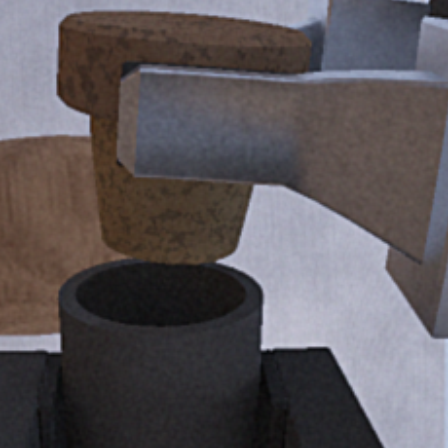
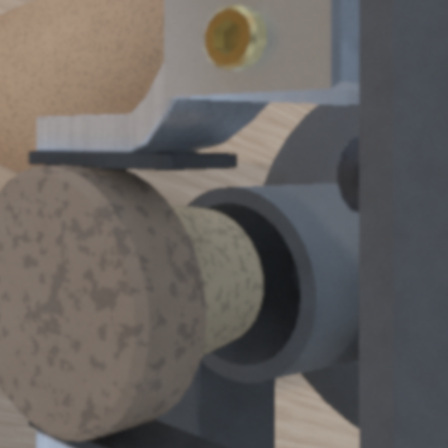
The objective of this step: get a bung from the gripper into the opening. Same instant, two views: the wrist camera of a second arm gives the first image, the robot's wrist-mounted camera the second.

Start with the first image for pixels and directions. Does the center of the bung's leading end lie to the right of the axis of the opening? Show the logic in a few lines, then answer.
Leading end at (169, 239), opening at (160, 291)
Gap along the axis ≈ 6.9 mm
Pushed straight in, it lands at (169, 286)
Its miss has a component of 9.1 px right
Scale that way ≈ 7.28 px/mm
Offset = 9.1 / 7.28 = 1.2 mm
So: Yes
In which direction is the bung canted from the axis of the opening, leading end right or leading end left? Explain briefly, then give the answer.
Leading end at (169, 239)
20 mm back along its center line: (180, 93)
If it were straight, that would be at (169, 92)
The difference has a component of 11.1 px right
At about 7.78 px/mm, that's 11.1 / 7.78 = 1.4 mm
Its tail end leans asin(1.4 / 20) = 4° that way, so its leading end points left
So: Left
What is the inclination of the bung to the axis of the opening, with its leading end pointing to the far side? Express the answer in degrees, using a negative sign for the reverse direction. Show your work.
If it were straight, the bung would be seen about 71° from end-on
It's seen about 71° from end-on
Its tail end leans 71 - 71 = 0°
So: 0
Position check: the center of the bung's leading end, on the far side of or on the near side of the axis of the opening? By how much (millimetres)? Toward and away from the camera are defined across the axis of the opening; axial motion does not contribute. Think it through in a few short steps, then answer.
The first image: leading end at (169, 239), opening at (160, 291)
The second image: leading end at (205, 275), opening at (232, 283)
Let g be the gap along the axis, d the offset away from the first image's camera, and s the offset to the right in the first image
s ≈ 1.2 mm
In the first image it looks 7.0 mm out along the axis: 0.93 g + 0.38 d = 7.0
In the second image it looks -1.5 mm across the axis (down is positive): -0.96 d + 0.26 s = -1.5
Solving: g = 6.8 mm, d = 1.9 mm
So: Far side, 1.9 mm
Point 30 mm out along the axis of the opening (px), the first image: (159, 70)
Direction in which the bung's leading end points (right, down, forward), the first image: [-0.06, 0.91, 0.41]
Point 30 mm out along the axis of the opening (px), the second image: (66, 303)
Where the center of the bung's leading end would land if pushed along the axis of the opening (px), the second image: (239, 271)
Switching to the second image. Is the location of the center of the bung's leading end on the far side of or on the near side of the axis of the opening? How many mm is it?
Near side, 1.7 mm
